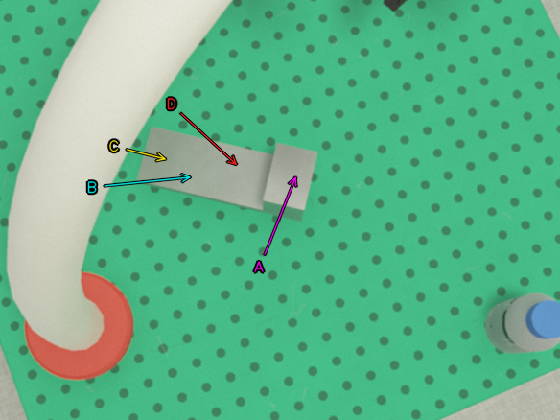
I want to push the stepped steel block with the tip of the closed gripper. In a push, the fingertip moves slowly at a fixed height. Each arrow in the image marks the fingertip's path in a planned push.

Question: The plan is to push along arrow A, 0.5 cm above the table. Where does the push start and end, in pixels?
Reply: From (264, 254) to (295, 177)

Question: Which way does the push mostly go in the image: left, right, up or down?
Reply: up

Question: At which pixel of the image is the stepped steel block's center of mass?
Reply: (254, 177)

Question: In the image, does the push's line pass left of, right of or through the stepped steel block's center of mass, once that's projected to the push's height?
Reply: Right of it

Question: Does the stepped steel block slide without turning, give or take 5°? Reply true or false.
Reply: false
